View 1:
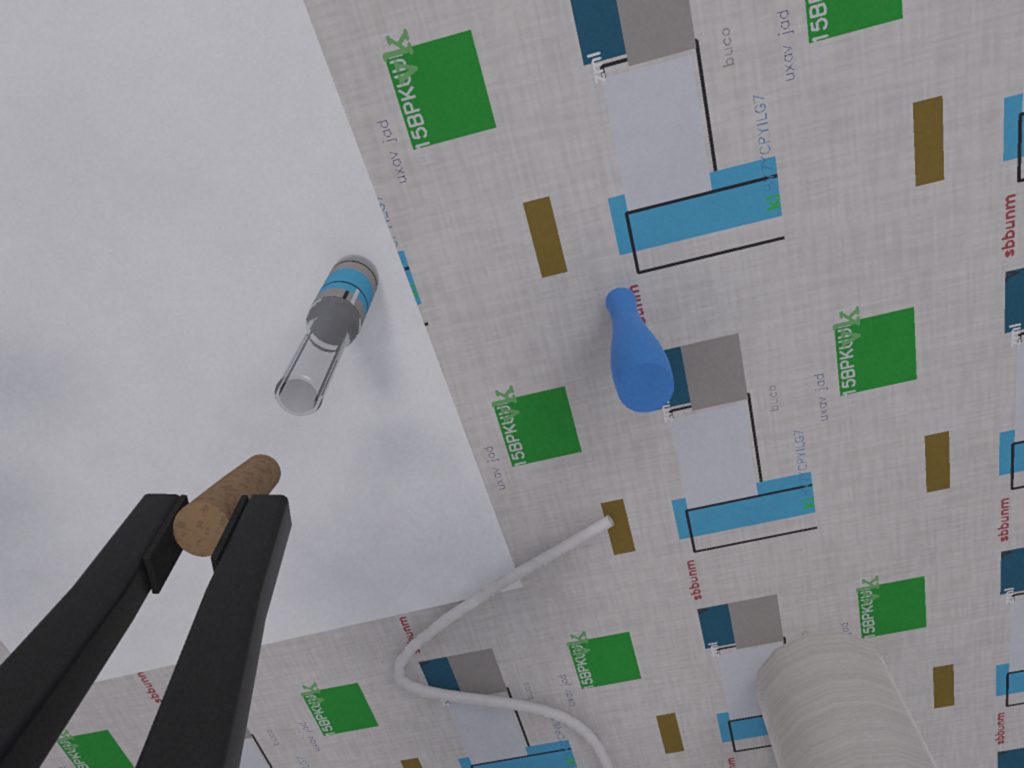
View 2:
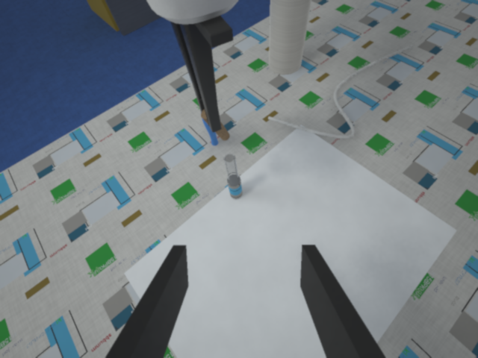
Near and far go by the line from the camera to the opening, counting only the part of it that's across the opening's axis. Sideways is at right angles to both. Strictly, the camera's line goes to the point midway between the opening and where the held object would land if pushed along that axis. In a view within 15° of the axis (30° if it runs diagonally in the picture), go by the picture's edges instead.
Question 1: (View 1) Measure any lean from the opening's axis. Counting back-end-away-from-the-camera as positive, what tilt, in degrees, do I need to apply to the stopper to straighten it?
16 degrees
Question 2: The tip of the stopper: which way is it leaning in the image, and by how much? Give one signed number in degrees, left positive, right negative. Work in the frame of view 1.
-8°
